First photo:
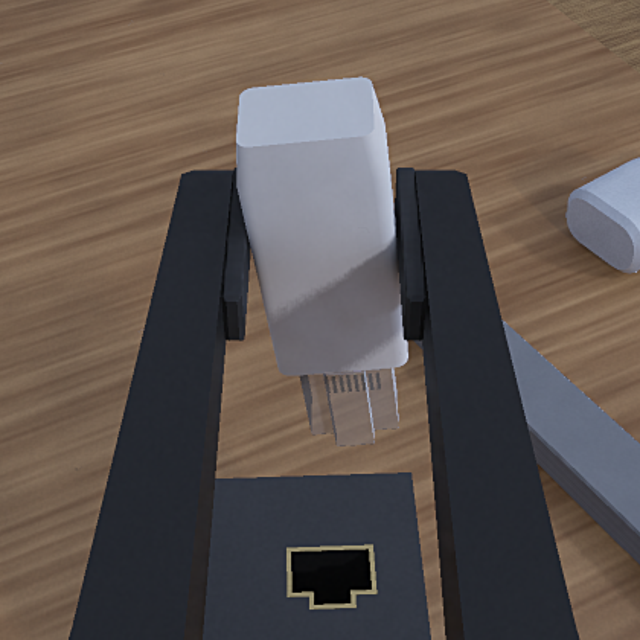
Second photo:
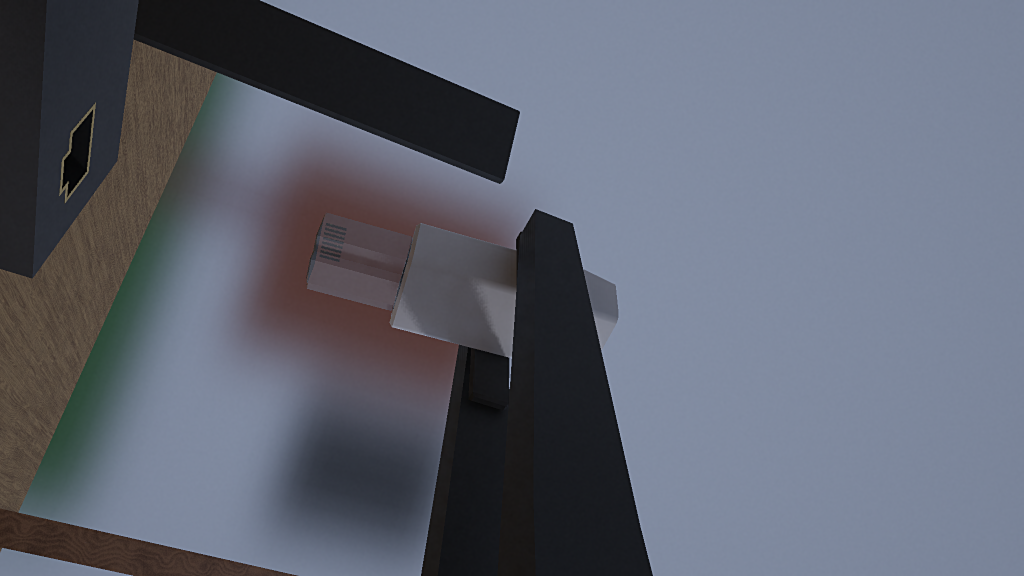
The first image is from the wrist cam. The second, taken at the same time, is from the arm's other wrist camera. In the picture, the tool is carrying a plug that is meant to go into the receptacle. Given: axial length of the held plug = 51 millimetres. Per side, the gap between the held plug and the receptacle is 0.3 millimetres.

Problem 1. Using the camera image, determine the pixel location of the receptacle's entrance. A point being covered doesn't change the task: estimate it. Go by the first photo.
(331, 570)
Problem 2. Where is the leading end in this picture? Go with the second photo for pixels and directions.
(315, 250)
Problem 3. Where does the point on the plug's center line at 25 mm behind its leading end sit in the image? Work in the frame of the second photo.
(459, 289)
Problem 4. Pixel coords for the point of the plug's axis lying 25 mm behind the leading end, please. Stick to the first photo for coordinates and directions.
(333, 284)
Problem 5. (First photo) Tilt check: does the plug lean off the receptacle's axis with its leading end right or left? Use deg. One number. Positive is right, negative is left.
7
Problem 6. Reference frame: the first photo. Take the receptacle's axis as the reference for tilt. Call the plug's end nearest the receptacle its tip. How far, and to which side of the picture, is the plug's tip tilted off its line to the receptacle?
7° to the right
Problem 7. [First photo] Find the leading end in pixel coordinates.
(354, 412)
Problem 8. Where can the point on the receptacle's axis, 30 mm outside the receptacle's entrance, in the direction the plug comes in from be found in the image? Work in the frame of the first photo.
(331, 448)
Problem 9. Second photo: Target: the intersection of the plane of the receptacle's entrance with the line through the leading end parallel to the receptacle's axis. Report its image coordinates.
(78, 169)
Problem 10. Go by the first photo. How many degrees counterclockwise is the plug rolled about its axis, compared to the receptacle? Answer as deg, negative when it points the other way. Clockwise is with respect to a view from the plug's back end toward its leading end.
-2
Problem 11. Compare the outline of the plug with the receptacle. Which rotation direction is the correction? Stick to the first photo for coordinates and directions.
Counterclockwise
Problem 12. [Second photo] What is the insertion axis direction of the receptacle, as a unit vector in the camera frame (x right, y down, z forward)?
[-0.91, -0.32, -0.27]
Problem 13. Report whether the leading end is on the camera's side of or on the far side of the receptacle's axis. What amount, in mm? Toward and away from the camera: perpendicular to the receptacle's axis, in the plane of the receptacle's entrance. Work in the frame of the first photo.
0.2 mm to the far side
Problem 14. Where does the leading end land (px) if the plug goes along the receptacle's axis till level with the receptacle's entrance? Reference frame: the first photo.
(350, 569)
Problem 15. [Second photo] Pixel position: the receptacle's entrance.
(79, 153)
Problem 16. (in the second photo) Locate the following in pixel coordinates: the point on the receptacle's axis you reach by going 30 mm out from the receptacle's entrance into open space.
(276, 222)
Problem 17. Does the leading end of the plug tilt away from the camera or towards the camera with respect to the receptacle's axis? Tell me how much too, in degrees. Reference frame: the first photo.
2 deg away
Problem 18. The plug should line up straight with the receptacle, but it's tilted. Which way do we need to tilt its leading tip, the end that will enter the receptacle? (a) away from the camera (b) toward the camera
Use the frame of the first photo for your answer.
b
